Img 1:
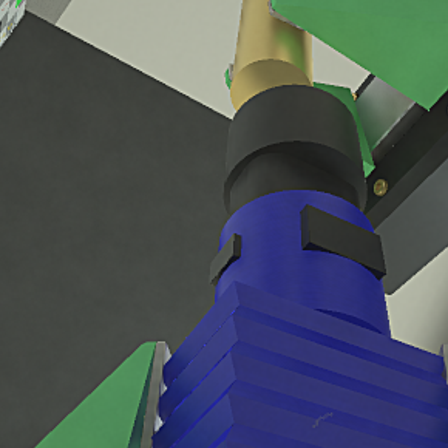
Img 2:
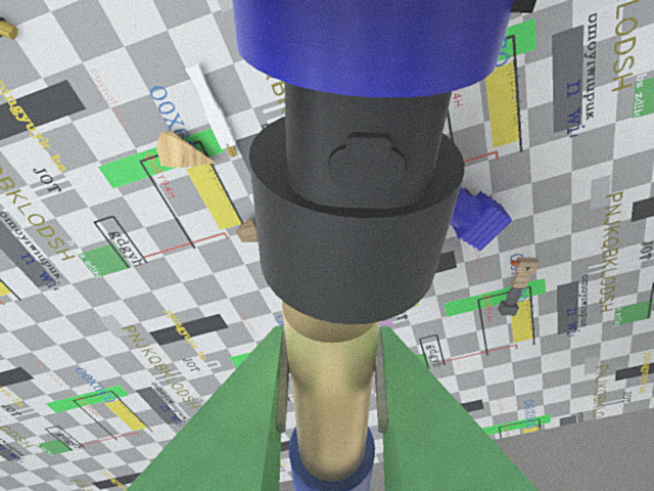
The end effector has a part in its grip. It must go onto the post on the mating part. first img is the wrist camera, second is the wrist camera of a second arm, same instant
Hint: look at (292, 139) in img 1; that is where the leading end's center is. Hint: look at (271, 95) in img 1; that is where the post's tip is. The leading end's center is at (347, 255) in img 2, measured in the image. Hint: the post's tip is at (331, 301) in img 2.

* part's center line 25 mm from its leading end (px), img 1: (296, 214)
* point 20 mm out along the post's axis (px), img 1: (268, 145)
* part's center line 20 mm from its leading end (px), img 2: (356, 153)
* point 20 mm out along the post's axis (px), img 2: (331, 226)
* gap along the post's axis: 17.5 mm
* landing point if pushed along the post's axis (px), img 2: (345, 319)
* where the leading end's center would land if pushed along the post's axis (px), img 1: (293, 96)
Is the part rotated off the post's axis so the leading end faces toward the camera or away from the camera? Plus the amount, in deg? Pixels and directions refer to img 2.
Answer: away, 1°
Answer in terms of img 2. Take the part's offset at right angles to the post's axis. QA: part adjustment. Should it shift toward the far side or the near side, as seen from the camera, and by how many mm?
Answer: Far side, 4.7 mm
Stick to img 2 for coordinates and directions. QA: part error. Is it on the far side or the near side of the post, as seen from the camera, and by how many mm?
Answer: Near side, 4.7 mm
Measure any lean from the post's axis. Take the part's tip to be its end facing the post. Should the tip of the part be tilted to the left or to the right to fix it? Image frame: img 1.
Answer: The tip should be tilted to the right.
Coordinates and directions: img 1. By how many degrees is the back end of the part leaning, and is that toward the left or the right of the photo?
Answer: 2°, toward the right.
